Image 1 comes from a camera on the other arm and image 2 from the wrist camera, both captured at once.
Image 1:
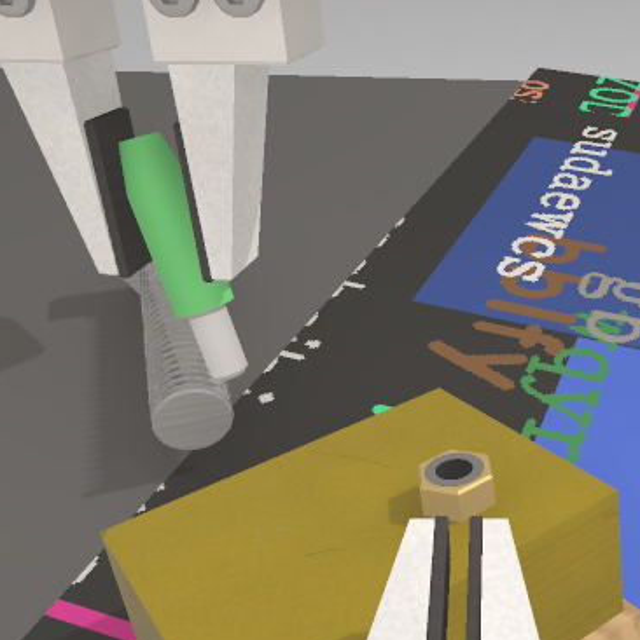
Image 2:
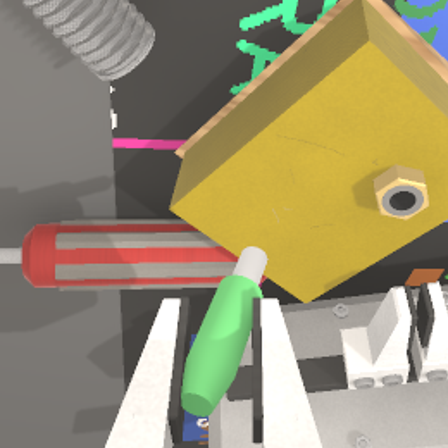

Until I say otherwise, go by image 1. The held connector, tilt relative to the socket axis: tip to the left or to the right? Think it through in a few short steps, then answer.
Tip at (231, 375)
30 mm back along its center line: (155, 179)
If it were straight, that would be at (182, 177)
The difference has a component of 32.0 px to the left
At about 7.68 px/mm, that's 32.0 / 7.68 = 4.2 mm
Its tail end leans asin(4.2 / 30) = 8° that way, so its tip points to the right
Final answer: Right
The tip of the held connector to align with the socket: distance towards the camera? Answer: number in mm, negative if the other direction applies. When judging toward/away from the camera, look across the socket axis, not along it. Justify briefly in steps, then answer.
Image 1: tip at (231, 375), socket at (454, 469)
Image 2: tip at (255, 254), socket at (402, 200)
Let g be the gap along the axis, d the offset away from image 1's camera, and s the offset to the right in image 1
s ≈ -29.5 mm
In image 1 it looks 18.5 mm out along the axis: 0.84 g + 0.53 d + 0.07 s = 18.5
In image 2 it looks 5.7 mm out along the axis: 0.67 g - 0.74 d - 0.09 s = 5.7
Solving: g = 17.2 mm, d = 11.5 mm
Final answer: 11.5
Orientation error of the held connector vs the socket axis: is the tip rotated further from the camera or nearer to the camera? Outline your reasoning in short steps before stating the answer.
If it were straight, the held connector would be seen about 66° from end-on
It's seen about 76° from end-on
Its tail end leans 76 - 66 = 10° further from the camera, so its tip points nearer to the camera
Final answer: Nearer
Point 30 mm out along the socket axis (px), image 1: (429, 285)
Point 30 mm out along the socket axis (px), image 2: (423, 309)
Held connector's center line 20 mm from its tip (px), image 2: (226, 327)
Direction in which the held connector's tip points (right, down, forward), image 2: [0.27, -0.53, 0.80]
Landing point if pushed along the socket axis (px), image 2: (260, 199)
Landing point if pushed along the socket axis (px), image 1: (255, 472)
